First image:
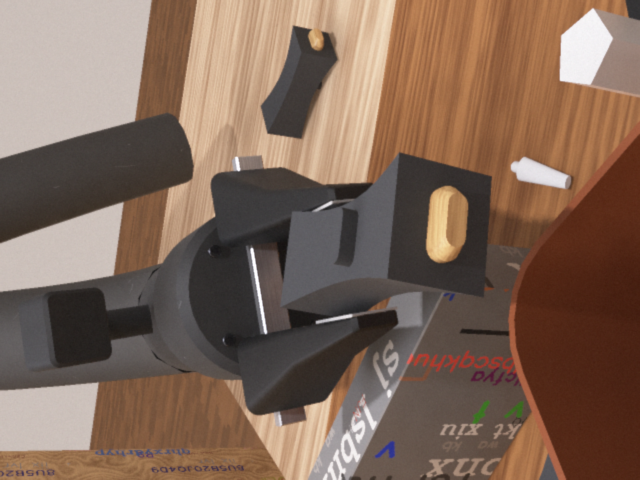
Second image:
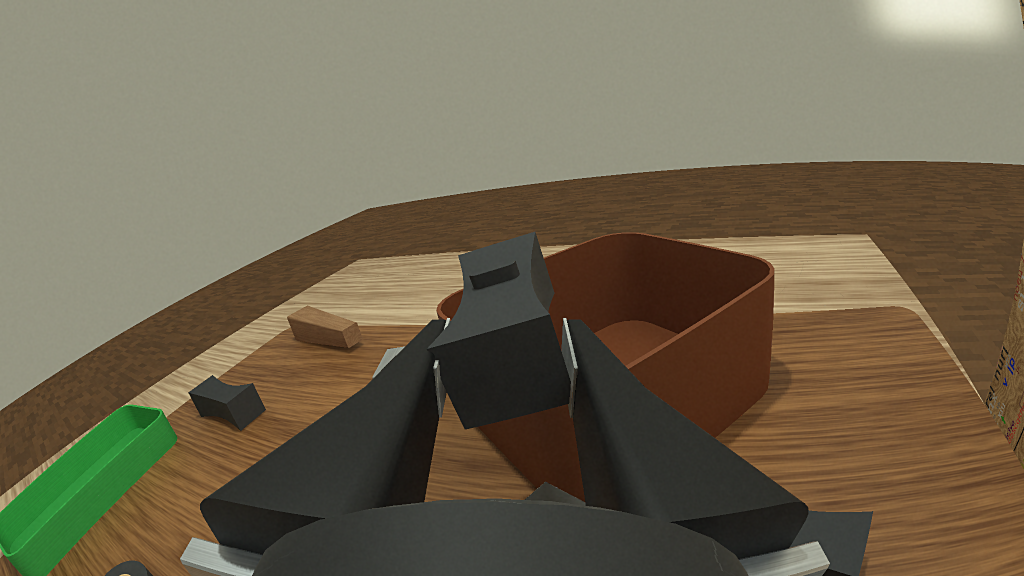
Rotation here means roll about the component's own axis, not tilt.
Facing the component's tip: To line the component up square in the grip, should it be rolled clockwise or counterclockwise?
Counterclockwise
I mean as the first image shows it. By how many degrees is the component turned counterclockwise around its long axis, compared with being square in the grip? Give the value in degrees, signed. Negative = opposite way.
-18
